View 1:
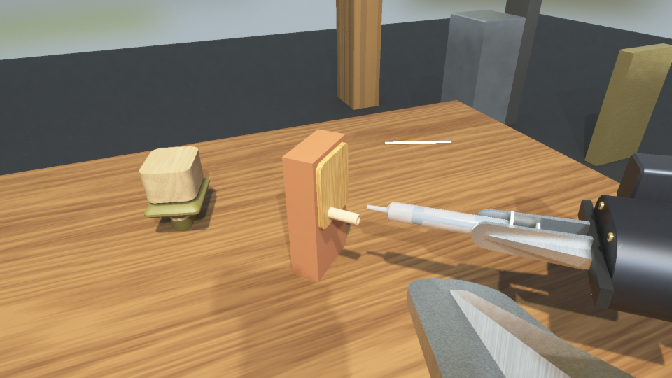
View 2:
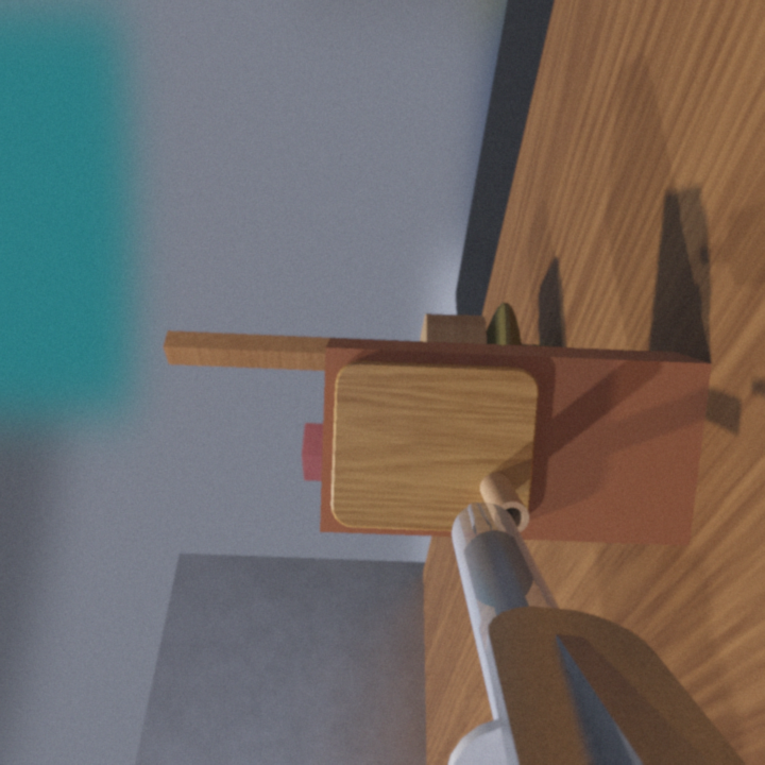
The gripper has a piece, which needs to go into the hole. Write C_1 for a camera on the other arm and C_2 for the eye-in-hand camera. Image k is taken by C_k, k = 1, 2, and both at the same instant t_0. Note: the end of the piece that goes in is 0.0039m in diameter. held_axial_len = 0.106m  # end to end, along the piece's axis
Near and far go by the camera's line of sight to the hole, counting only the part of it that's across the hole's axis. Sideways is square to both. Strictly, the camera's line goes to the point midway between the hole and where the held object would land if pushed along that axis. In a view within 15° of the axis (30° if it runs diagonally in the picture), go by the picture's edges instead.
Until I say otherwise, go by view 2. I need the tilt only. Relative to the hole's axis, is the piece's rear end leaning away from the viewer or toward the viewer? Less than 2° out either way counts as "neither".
Toward
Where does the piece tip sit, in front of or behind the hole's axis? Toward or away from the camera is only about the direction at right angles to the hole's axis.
In front
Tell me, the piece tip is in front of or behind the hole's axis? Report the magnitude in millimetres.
In front, 7.8 mm
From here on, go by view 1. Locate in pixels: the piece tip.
(367, 207)
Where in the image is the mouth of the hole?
(358, 219)
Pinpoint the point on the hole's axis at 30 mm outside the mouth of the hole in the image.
(400, 230)
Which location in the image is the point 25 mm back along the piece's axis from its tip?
(403, 213)
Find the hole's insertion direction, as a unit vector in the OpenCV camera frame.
[-0.90, -0.21, 0.38]
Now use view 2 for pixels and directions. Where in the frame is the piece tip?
(475, 508)
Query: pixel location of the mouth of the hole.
(511, 518)
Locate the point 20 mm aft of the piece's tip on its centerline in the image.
(486, 539)
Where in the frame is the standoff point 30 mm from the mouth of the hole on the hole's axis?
(543, 578)
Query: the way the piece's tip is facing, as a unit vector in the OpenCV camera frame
[0.02, -0.10, 0.99]
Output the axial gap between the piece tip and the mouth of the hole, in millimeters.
4.9 mm
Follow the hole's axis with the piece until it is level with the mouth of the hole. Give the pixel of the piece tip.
(471, 500)
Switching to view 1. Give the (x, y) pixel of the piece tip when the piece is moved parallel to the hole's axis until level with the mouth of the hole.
(360, 205)
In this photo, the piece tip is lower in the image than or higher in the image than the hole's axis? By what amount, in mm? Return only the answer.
Higher, 9.9 mm
